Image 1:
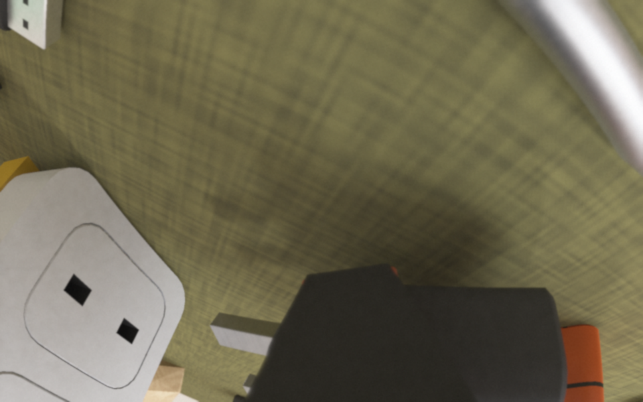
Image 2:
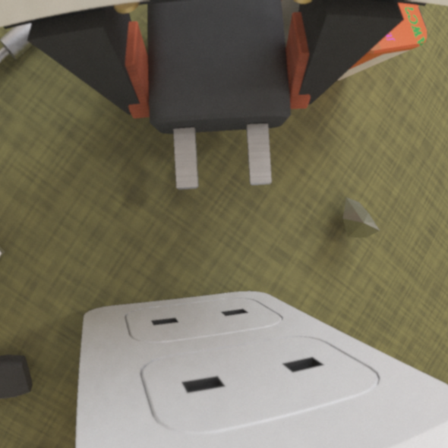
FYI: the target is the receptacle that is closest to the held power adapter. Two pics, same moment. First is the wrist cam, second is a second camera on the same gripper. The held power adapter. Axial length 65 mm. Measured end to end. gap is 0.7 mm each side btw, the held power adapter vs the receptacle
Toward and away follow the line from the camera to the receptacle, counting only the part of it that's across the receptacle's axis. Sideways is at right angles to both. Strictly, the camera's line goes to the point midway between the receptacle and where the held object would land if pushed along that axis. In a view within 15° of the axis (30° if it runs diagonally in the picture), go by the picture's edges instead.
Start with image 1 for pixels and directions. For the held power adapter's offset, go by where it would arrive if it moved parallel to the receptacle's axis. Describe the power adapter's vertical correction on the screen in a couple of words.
Move it up
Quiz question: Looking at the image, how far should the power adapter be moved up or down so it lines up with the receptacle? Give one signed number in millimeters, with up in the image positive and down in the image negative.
+1.7 mm
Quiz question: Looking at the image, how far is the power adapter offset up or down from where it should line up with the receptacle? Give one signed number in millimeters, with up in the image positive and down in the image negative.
-1.7 mm
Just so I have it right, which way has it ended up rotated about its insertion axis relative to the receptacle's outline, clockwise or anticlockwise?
Clockwise
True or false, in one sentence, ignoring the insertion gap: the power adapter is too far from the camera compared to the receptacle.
True, it is too far from the camera.
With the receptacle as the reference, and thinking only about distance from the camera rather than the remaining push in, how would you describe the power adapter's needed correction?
Closer to the camera
